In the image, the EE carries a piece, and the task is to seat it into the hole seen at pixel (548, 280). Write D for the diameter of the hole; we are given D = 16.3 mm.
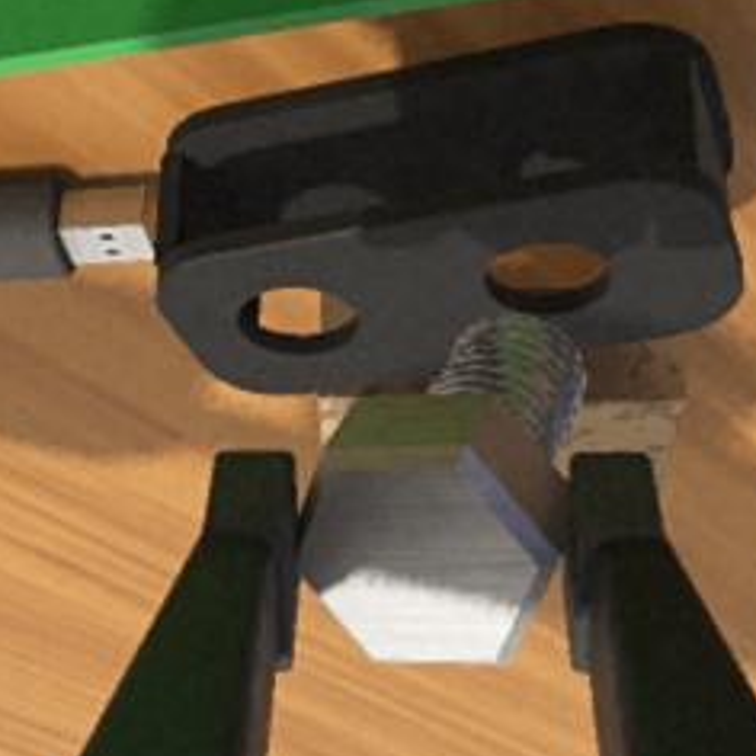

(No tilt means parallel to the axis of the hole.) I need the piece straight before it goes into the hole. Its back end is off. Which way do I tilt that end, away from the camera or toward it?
Away from the camera.
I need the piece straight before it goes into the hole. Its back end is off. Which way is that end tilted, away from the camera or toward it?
Toward the camera.
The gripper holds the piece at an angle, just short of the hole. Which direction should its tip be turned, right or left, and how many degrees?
Left, 15 degrees
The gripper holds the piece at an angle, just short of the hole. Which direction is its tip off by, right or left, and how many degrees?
Right, 15 degrees
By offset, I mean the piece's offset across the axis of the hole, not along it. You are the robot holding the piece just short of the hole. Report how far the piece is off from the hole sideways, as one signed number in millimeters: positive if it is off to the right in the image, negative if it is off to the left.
-3.7 mm
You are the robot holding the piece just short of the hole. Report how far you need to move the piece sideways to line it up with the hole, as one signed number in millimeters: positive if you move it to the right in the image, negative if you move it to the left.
+3.7 mm
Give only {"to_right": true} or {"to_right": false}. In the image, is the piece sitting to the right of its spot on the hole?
{"to_right": false}
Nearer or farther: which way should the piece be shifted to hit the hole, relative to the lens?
Farther
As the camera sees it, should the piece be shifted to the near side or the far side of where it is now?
the far side
